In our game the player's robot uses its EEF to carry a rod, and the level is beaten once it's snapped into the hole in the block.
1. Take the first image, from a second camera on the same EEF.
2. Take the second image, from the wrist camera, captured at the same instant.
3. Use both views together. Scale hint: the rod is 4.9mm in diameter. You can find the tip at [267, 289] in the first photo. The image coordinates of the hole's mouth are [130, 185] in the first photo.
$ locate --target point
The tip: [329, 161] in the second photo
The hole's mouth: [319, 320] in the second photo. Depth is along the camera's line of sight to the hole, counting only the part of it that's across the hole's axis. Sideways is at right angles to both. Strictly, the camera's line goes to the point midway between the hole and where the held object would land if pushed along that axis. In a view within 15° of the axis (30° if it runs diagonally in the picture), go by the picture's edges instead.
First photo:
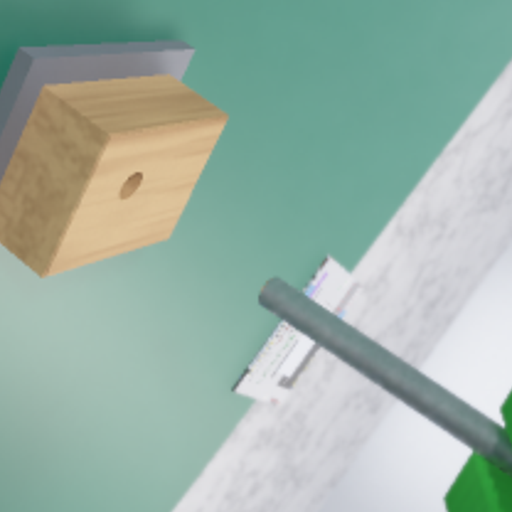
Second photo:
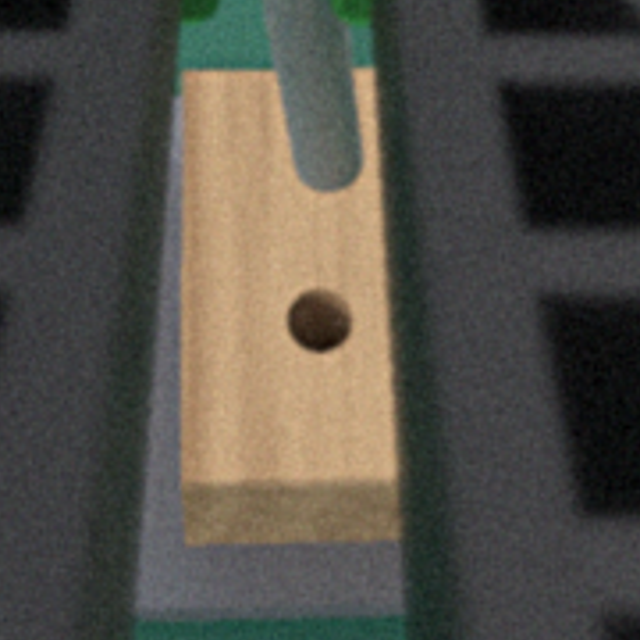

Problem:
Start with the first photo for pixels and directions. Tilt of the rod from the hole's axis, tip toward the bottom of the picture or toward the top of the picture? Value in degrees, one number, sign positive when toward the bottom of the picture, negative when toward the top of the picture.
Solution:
3

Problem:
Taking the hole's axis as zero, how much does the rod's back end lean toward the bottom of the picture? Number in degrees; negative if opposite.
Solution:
-3

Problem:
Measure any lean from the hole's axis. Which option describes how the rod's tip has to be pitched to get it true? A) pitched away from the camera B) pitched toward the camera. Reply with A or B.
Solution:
B

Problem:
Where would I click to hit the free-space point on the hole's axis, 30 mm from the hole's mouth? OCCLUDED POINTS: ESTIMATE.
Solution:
[278, 298]

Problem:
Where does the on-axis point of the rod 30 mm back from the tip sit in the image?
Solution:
[439, 405]

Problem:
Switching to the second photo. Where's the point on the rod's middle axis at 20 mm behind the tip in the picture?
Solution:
[309, 34]

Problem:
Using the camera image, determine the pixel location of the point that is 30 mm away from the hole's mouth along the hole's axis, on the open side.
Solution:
[328, 148]

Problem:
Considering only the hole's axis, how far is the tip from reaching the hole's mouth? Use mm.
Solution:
27.8 mm

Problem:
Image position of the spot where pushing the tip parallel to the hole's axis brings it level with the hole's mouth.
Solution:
[320, 319]

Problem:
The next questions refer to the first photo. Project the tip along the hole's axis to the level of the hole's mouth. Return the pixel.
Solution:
[131, 186]

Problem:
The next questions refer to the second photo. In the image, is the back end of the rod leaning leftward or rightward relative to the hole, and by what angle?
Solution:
Leftward, 5°

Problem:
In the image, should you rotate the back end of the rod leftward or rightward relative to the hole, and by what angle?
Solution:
Rightward, 5°
